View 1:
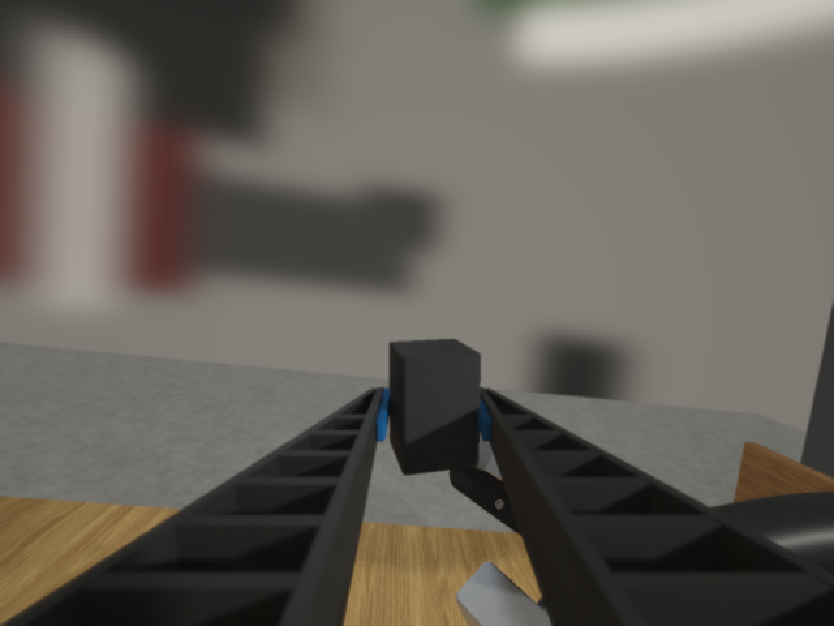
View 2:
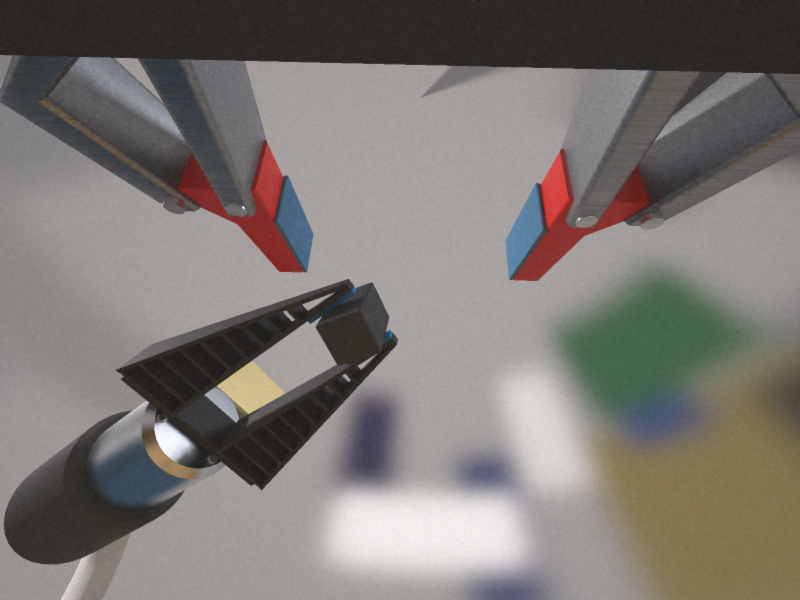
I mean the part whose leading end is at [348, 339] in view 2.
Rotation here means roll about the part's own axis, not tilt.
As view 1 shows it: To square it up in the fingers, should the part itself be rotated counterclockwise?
No
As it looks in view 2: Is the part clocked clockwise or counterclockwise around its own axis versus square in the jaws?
Clockwise
